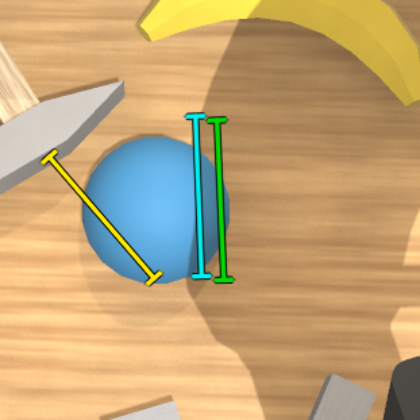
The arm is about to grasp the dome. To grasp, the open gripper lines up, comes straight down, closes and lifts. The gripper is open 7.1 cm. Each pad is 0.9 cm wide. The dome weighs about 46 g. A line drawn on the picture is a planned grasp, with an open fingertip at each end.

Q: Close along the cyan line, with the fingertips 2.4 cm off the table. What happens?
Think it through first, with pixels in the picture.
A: Open fingertips: (195, 116) and (201, 276)
Way in: clear.
The fingers overlap it by 0.7 cm from their tips.
They meet a corner or a slope.
That's too steep for friction to hold.
Answer: It slips out of the fingers as they lift.
